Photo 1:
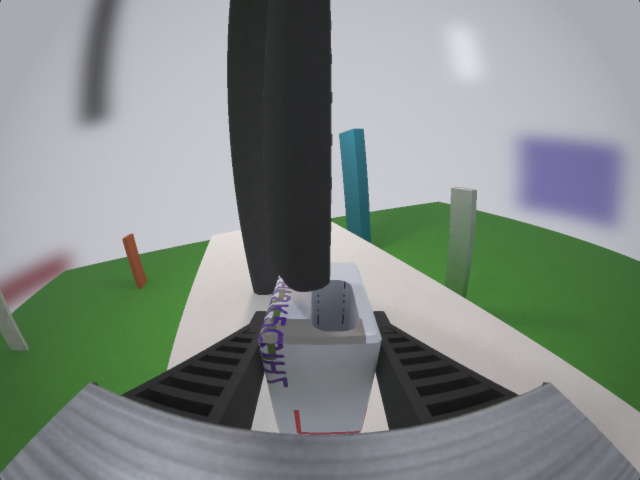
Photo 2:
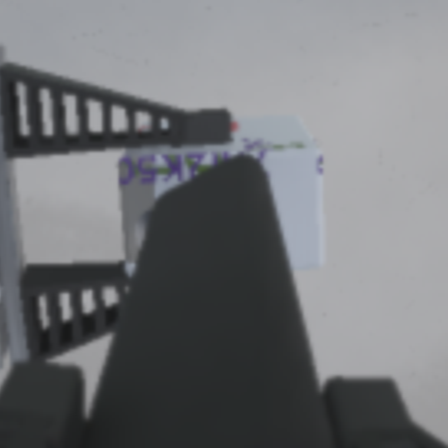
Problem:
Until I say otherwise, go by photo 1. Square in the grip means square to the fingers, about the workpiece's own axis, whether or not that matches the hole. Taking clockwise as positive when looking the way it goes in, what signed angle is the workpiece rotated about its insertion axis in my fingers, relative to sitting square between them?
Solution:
-31°

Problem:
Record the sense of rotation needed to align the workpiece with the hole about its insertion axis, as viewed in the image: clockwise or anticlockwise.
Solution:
clockwise

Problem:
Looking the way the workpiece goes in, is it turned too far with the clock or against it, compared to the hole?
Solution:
Against it

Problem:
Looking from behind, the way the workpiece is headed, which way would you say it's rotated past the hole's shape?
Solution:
Counterclockwise.

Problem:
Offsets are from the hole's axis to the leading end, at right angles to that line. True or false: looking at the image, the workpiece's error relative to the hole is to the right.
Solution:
False

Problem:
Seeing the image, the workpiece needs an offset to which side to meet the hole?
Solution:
The right

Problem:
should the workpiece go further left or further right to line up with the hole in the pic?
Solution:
further right

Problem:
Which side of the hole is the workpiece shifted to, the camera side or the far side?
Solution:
The far side, 5.3 mm.

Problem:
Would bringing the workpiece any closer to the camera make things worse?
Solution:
No

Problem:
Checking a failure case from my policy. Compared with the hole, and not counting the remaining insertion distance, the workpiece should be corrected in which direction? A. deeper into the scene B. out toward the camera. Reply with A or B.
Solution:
B
